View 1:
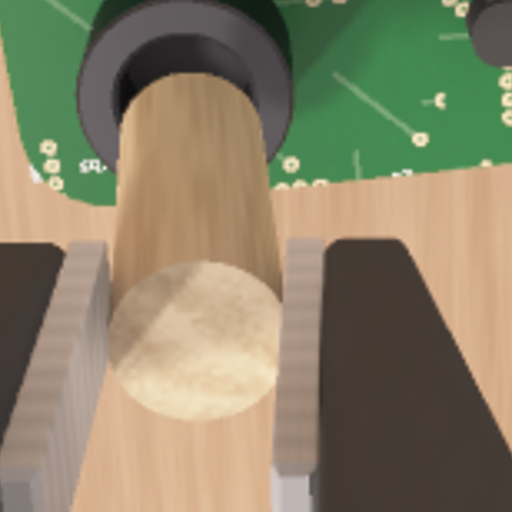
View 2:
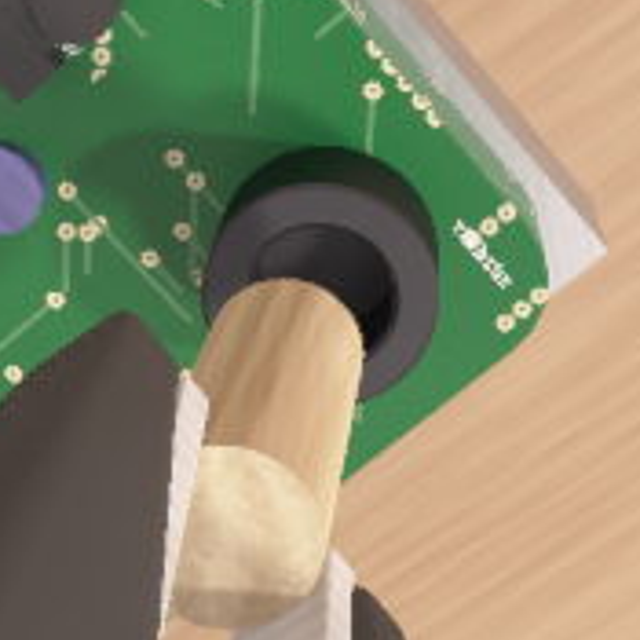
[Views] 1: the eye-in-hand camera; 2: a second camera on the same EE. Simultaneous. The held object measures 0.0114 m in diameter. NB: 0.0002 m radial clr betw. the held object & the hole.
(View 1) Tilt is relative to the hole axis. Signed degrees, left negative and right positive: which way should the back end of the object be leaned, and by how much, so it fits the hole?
-3°
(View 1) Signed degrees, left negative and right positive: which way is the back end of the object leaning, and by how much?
+3°
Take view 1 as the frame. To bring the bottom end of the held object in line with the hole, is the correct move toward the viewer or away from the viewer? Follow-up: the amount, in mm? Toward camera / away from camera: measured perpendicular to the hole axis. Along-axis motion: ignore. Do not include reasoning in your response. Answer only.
away, 1.6 mm
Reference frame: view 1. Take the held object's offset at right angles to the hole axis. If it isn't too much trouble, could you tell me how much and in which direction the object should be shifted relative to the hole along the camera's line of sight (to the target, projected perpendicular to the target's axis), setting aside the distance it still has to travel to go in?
1.6 mm away from the camera
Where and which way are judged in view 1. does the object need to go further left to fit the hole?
yes
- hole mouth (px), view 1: (185, 102)
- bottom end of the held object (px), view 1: (191, 138)
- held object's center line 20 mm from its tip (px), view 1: (195, 246)
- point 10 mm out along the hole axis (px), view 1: (180, 145)
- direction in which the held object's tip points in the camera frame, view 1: [-0.13, -0.41, 0.90]
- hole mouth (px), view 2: (320, 300)
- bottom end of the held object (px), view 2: (285, 353)
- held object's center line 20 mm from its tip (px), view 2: (253, 451)
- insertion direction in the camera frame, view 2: [-0.01, -0.38, 0.92]
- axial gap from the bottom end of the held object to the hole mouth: 12.3 mm
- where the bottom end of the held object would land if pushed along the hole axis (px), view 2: (297, 299)
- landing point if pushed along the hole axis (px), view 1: (196, 85)
